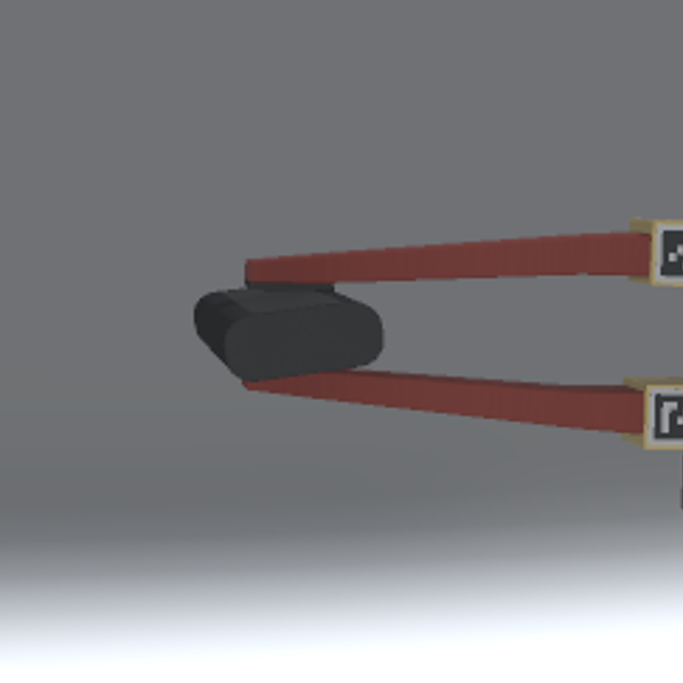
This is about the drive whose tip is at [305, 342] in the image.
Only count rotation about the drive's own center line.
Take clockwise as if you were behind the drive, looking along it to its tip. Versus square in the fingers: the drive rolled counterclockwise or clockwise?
clockwise
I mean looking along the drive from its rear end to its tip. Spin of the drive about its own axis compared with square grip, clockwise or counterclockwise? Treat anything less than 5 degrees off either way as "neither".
clockwise
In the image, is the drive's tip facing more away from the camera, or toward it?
toward
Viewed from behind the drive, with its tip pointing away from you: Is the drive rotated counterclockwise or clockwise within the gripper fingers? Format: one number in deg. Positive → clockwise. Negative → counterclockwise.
9
